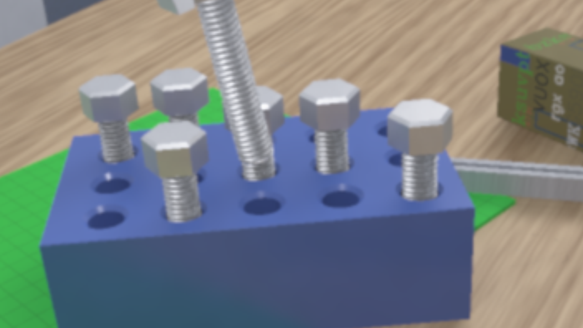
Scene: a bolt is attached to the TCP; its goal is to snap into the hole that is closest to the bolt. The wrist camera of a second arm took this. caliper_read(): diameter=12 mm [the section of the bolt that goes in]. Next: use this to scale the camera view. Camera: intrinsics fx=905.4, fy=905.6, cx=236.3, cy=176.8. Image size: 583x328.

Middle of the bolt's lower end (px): (256, 155)
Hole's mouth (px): (261, 202)
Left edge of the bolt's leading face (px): (239, 159)
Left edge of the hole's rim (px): (243, 204)
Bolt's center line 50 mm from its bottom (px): (219, 19)
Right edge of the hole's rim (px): (280, 201)
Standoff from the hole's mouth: 17.9 mm
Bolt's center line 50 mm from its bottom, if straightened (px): (243, 12)
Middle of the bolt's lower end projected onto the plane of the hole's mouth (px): (260, 201)
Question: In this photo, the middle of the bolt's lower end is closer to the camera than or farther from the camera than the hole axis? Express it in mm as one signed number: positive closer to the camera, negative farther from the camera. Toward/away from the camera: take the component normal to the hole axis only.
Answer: -0.7
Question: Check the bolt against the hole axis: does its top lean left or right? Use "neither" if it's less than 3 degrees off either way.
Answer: Left
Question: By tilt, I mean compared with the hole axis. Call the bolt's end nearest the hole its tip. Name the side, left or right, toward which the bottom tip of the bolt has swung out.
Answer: right
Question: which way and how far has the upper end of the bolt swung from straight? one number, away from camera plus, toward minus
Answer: -3°
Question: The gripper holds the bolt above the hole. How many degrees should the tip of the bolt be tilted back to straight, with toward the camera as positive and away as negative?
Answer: +3°
